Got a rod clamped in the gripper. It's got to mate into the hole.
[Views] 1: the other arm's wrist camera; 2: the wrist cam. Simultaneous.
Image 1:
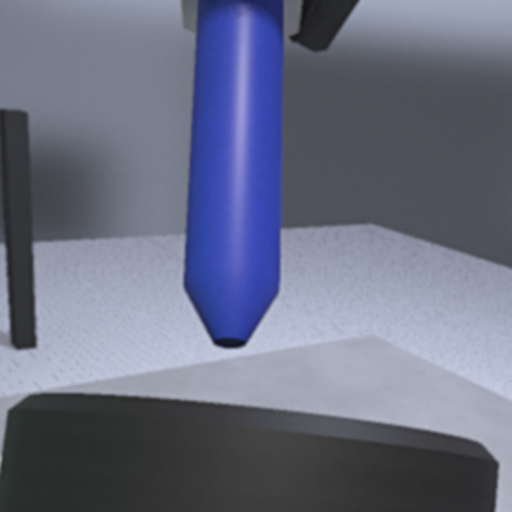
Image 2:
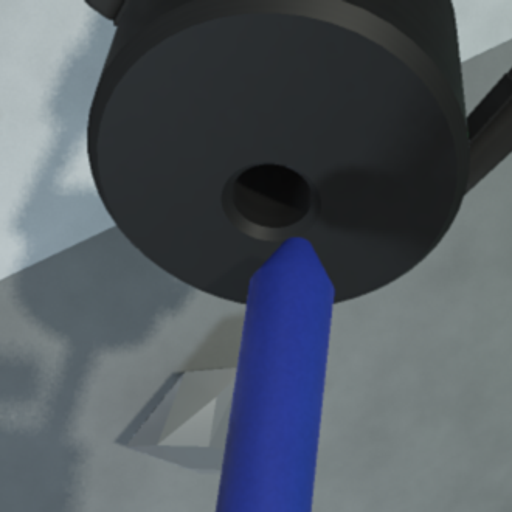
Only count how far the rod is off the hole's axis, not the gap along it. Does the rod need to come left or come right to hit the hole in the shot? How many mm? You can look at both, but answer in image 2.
Left, 5 mm
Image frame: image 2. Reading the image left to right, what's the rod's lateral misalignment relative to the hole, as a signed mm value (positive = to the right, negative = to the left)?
+5 mm
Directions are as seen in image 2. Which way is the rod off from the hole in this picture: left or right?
right
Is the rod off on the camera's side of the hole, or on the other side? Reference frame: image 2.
the camera's side
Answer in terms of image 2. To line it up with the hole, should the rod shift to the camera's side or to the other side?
the other side
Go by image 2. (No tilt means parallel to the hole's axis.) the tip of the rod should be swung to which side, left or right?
left
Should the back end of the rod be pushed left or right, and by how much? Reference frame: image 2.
Right, 2°
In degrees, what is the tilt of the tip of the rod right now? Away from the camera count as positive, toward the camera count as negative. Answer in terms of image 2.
-12°
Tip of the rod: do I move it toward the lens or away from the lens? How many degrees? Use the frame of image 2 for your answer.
Away from the lens, 12°
